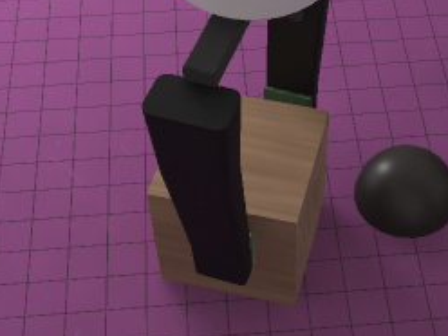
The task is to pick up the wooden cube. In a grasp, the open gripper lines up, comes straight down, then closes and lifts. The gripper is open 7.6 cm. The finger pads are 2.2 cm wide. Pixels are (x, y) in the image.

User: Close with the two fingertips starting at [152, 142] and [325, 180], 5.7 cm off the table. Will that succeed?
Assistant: Yes.
